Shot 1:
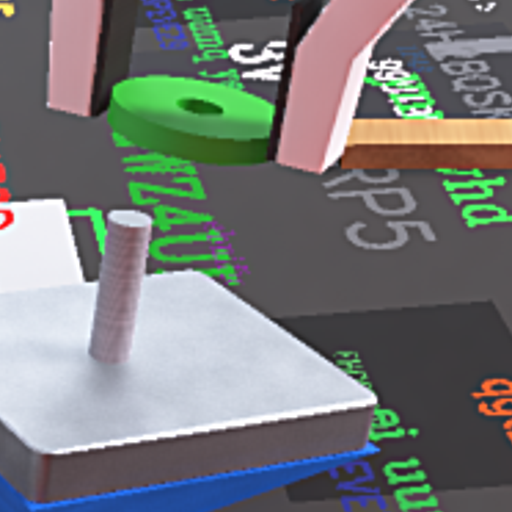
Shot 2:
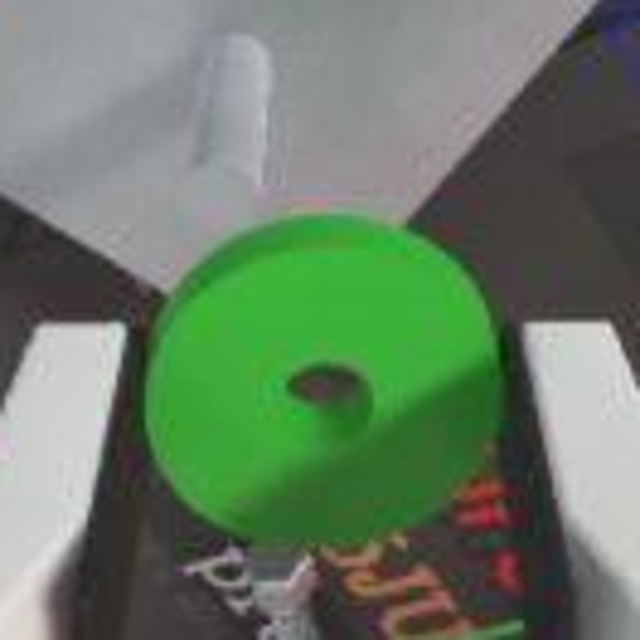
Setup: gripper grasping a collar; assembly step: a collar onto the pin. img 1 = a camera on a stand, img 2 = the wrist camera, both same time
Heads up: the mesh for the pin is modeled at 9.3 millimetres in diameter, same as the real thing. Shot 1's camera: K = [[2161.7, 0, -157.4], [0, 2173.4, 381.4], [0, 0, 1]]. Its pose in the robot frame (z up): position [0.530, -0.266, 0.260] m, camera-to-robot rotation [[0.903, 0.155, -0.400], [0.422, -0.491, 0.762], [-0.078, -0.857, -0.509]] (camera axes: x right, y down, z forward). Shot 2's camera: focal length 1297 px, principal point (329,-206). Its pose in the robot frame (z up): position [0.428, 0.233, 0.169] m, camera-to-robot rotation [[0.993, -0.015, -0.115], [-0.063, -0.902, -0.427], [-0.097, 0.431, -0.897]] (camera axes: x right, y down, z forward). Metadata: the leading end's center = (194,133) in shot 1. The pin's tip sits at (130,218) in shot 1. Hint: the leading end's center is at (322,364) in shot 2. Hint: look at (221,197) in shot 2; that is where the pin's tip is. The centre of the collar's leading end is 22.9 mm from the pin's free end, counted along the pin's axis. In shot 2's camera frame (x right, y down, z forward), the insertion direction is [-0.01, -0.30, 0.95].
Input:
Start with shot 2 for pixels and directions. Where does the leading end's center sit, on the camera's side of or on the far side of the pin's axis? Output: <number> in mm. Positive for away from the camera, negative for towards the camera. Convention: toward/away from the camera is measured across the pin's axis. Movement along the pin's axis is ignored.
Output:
3
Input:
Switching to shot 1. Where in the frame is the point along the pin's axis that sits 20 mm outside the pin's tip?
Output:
(143,128)
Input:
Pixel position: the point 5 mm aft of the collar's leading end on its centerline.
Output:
(199,110)
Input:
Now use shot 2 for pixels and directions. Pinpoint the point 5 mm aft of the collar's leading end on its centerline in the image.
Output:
(325,399)
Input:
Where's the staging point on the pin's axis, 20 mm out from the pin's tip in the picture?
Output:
(207,312)
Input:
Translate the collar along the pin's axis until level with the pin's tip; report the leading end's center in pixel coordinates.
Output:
(322,226)
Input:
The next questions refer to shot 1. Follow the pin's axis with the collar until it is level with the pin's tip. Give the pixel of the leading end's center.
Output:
(176,238)
